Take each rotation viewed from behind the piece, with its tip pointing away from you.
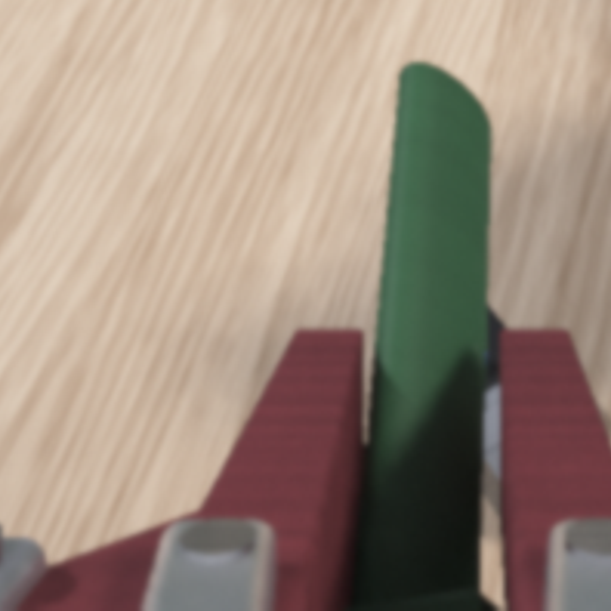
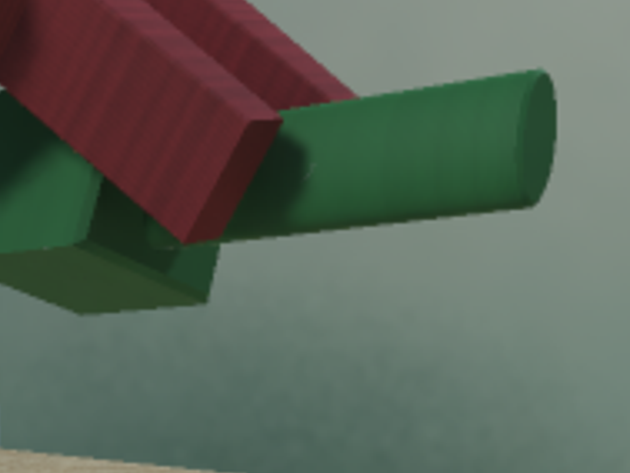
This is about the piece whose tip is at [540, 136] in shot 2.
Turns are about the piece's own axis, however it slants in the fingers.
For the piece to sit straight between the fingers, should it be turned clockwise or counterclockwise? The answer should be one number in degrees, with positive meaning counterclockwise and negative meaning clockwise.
-27
